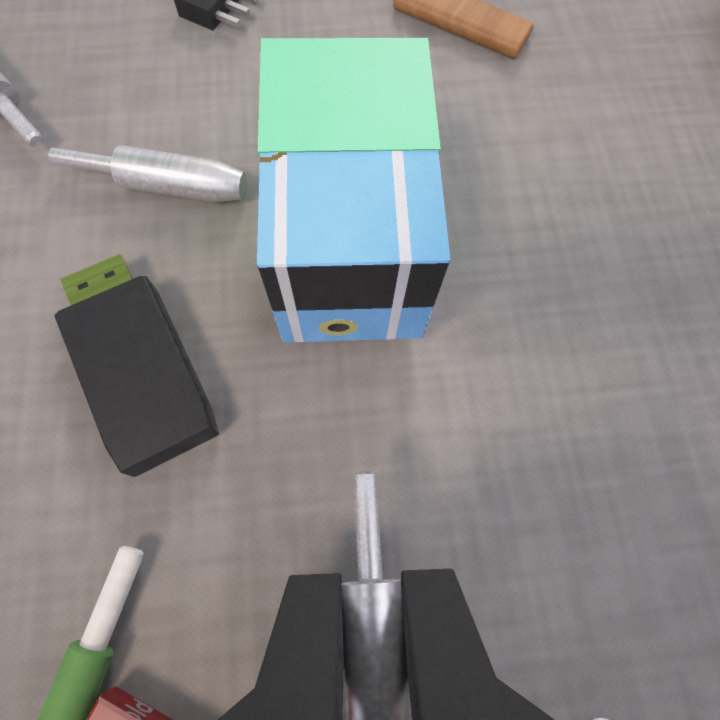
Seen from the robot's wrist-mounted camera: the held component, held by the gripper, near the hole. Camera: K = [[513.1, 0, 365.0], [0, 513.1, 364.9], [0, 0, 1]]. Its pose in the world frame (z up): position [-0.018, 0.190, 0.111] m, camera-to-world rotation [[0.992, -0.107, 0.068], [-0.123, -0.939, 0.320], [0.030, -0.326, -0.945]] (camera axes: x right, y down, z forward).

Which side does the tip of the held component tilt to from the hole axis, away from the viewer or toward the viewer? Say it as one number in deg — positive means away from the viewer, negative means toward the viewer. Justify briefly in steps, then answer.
If it were straight, the held component would be seen about 83° from end-on
It's seen about 82° from end-on
Its back end leans 83 - 82 = 1° toward the viewer, so its tip points away from the viewer
Answer: +1

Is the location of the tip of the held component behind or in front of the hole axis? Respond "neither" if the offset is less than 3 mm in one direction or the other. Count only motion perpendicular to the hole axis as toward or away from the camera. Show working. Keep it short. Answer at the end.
Tip at (364, 472), hole at (338, 327)
Gap along the axis ≈ 30.1 mm
Pushed straight in, it lands at (357, 316)
Its miss has a component of 10.5 px toward the viewer
Scale that way ≈ 2.02 px/mm
Offset = 10.5 / 2.02 = 5.2 mm
Answer: in front

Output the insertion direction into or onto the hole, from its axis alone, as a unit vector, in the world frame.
[0.08, 1.00, 0.00]

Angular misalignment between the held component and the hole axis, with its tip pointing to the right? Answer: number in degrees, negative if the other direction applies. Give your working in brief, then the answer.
Tip at (364, 472)
30 mm back along its center line: (375, 664)
If it were straight, that would be at (372, 664)
The difference has a component of 2.8 px to the right
At about 6.33 px/mm, that's 2.8 / 6.33 = 0.4 mm
Its back end leans asin(0.4 / 30) = 1° that way, so its tip points to the left
Answer: -1
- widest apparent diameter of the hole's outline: 22 px
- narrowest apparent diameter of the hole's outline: 9 px
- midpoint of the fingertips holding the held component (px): (372, 599)
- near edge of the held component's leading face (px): (364, 470)
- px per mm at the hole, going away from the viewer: 1.9
